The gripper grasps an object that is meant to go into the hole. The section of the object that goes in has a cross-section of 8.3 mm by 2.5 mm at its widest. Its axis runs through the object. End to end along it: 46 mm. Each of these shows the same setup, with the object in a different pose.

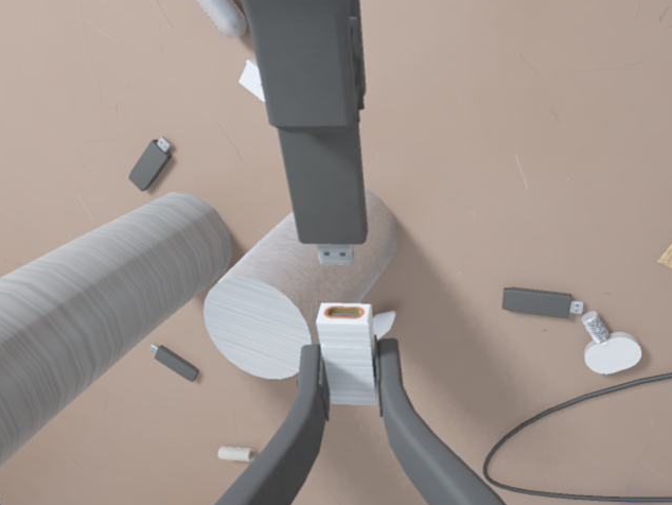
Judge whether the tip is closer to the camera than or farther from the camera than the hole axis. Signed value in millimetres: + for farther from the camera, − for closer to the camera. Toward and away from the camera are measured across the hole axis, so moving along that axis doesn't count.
0.0

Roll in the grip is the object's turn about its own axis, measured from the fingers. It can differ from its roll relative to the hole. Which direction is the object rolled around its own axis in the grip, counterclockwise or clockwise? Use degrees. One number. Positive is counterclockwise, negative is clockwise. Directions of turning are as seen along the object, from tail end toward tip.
0.0
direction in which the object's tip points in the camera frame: [0.05, 0.78, 0.63]
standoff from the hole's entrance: 16.1 mm

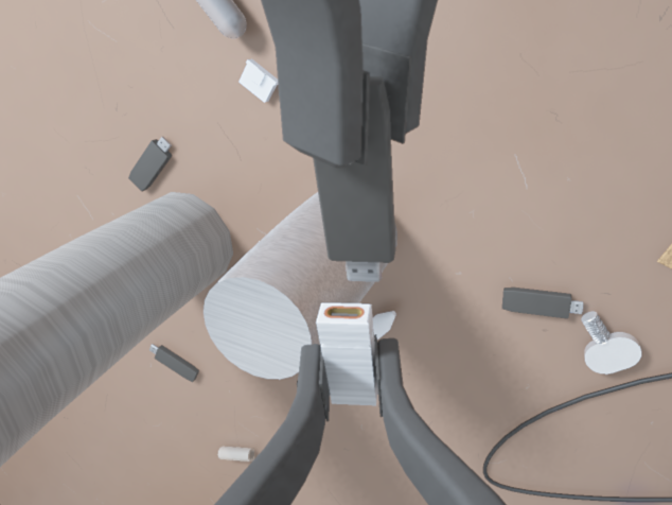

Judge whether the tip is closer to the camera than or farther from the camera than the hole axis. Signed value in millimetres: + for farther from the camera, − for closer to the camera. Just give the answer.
-1.3

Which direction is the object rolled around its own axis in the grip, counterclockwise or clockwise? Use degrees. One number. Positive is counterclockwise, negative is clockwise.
+30.3
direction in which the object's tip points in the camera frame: [0.05, 0.78, 0.63]
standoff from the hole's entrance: 11.3 mm

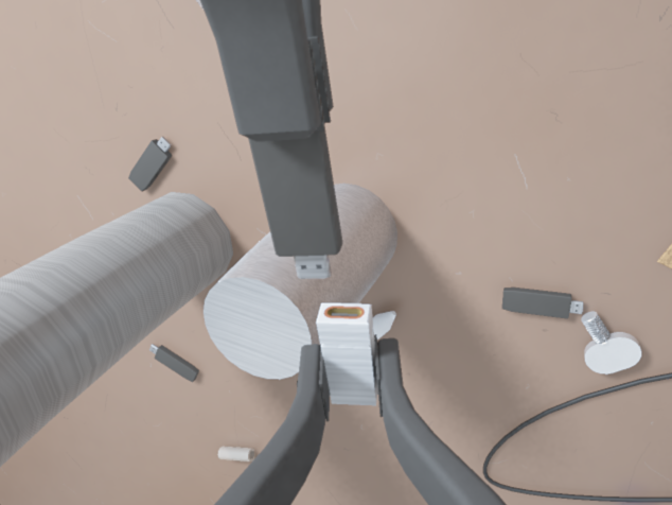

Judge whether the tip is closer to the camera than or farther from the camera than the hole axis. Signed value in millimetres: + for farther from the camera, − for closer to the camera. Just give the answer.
+1.2

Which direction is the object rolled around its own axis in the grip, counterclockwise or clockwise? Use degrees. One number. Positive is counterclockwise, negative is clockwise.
0.0
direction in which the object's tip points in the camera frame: [0.09, 0.85, 0.51]
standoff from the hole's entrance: 12.1 mm

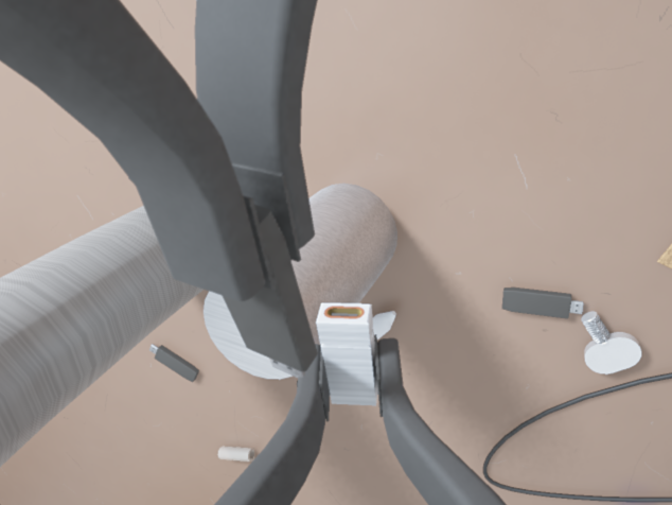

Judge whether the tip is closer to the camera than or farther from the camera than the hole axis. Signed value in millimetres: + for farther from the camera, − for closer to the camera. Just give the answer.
-16.7

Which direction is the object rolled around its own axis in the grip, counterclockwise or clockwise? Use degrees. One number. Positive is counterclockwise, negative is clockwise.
+0.3
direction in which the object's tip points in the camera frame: [0.05, 0.67, 0.74]
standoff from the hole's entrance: 2.4 mm

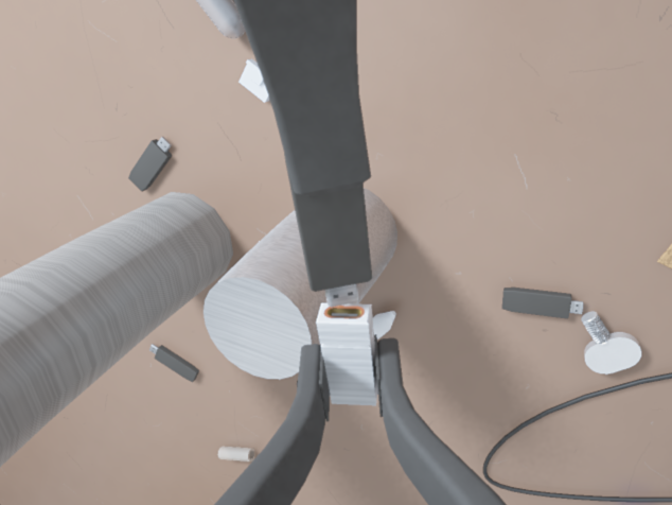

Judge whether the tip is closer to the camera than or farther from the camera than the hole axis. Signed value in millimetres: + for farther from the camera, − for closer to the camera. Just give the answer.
+1.3

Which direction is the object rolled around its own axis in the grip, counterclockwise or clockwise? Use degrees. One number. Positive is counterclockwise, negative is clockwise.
0.0
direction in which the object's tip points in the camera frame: [0.06, 0.80, 0.60]
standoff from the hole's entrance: 2.3 mm

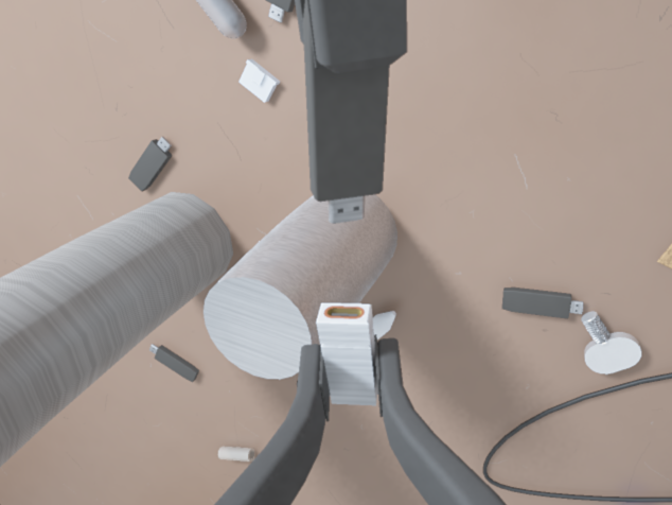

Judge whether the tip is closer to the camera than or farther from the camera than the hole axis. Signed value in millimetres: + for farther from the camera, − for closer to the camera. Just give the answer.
+2.9

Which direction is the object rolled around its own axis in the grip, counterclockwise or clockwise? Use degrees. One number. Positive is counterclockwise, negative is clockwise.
+0.1
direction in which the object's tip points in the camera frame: [-0.06, 0.78, 0.62]
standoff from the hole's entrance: 25.6 mm

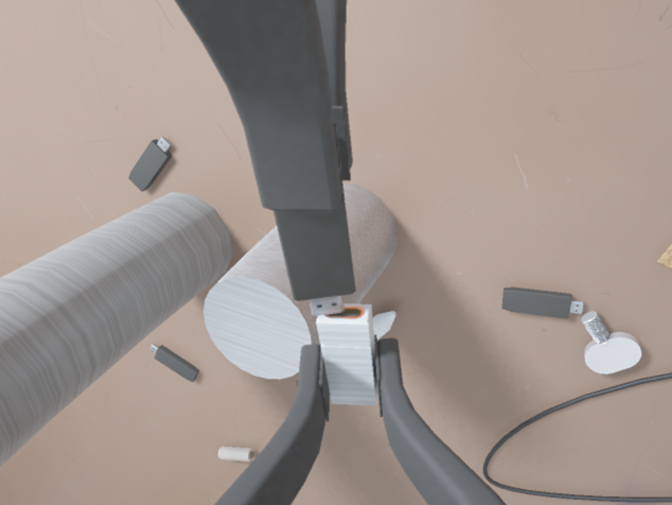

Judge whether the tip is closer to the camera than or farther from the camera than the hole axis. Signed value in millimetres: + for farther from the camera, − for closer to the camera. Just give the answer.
+1.0

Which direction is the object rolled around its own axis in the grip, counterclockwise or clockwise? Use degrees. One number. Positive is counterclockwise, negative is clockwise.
+12.6
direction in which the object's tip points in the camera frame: [0.05, 0.78, 0.63]
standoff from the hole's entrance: 0.2 mm
